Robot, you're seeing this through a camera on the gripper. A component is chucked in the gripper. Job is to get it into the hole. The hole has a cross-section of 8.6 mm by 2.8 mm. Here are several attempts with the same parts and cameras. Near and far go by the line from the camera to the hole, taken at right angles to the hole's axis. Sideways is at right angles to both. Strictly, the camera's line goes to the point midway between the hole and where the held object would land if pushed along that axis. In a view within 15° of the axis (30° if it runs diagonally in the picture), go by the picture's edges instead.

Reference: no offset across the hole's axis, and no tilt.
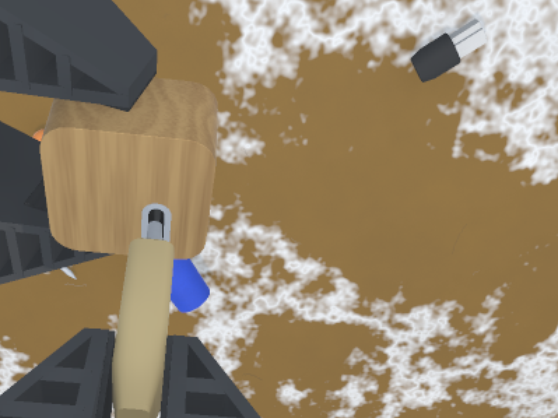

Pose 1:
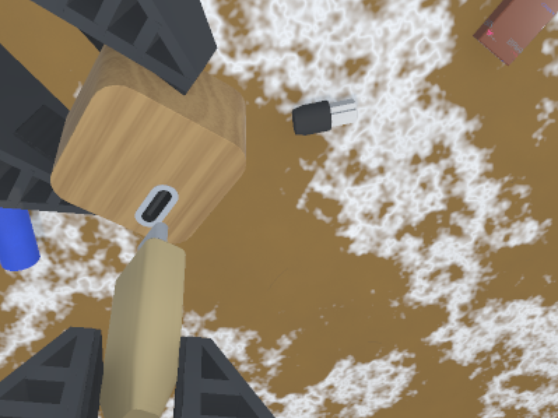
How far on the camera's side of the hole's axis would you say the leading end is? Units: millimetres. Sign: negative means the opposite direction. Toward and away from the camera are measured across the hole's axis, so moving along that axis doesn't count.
0.0

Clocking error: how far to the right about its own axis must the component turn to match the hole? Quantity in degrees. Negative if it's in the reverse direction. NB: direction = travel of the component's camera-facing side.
0

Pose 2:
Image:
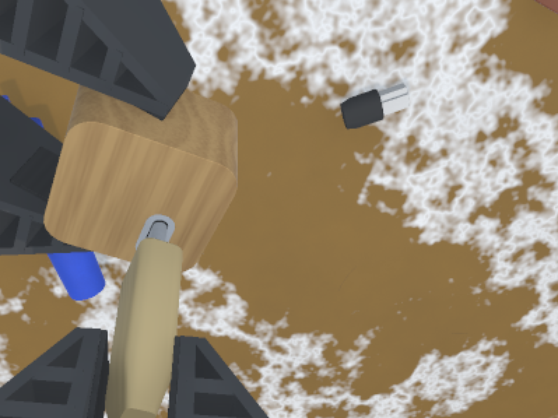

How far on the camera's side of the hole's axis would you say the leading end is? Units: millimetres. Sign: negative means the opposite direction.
0.0

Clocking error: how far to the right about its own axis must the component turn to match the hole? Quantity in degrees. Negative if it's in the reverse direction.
0

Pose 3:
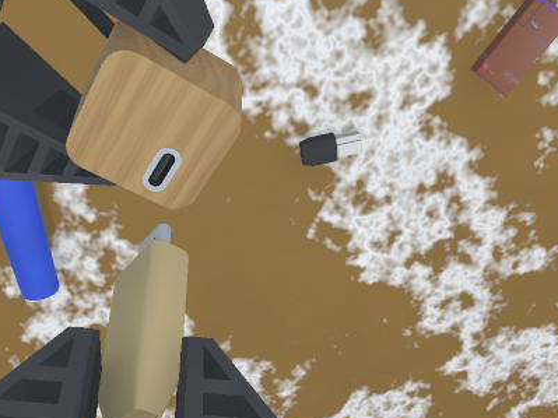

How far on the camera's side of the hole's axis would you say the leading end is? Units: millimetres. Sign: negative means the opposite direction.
1.5

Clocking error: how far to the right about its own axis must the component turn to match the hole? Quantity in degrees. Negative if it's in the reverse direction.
-6

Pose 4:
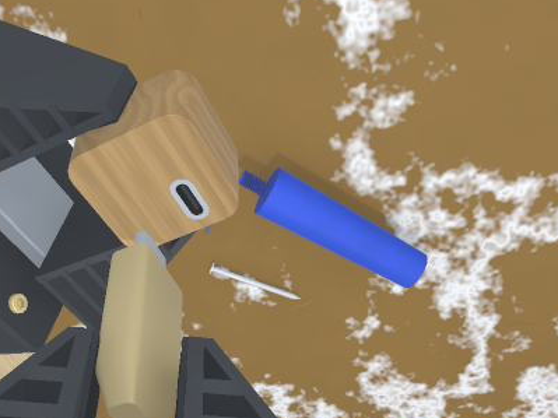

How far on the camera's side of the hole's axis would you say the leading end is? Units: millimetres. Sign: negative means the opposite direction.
4.9

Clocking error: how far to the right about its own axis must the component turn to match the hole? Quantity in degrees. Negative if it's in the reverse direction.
-3

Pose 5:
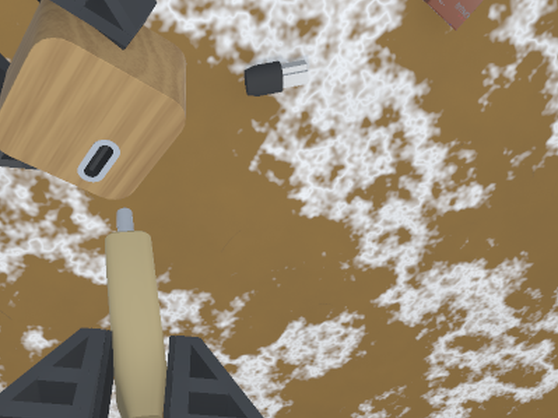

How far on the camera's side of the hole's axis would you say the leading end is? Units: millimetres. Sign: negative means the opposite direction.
1.7

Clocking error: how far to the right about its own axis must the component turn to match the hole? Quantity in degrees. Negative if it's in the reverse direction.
29

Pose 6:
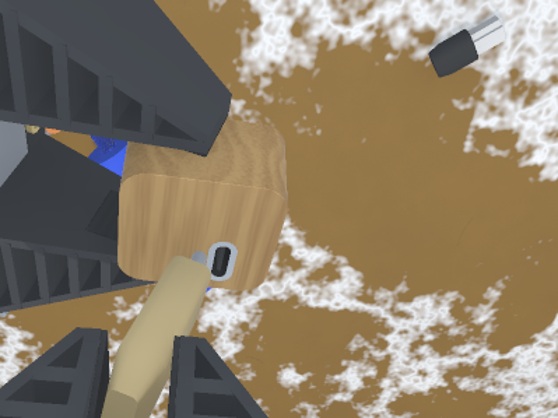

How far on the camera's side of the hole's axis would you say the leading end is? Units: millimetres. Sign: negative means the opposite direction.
0.9

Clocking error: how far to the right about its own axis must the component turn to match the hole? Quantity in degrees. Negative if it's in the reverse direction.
-6

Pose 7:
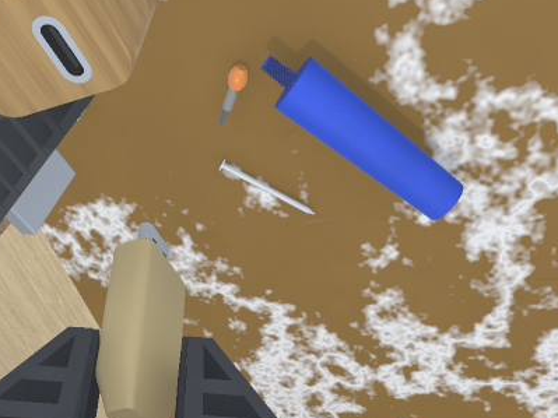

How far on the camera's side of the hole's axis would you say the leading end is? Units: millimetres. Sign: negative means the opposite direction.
-23.6

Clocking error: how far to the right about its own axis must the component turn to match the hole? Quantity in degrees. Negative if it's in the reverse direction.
0
